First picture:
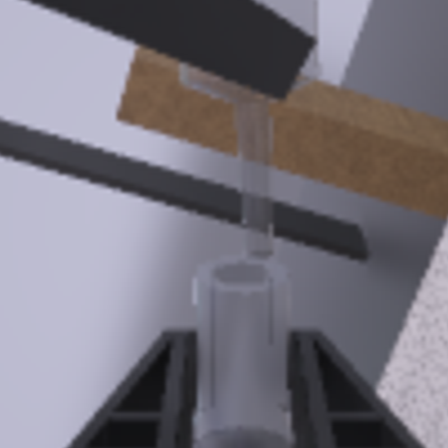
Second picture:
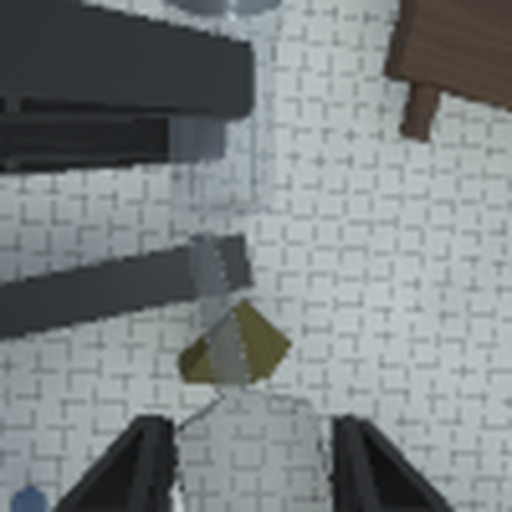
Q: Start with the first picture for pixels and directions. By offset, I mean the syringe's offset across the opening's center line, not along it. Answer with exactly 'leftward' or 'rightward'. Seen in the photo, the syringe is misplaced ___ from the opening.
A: rightward
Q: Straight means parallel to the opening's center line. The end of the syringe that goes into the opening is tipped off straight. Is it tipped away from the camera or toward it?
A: toward
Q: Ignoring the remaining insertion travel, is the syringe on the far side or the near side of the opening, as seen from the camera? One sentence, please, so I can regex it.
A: It is on the near side.
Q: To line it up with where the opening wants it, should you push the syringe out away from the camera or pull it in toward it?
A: Push out
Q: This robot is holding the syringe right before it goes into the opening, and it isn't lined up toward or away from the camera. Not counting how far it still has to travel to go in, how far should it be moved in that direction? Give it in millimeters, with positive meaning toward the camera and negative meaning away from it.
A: -2.6 mm
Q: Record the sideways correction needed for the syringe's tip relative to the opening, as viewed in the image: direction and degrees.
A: Left, 3°
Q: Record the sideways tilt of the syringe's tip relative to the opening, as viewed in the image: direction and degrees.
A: Right, 3°
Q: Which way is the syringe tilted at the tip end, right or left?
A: Right
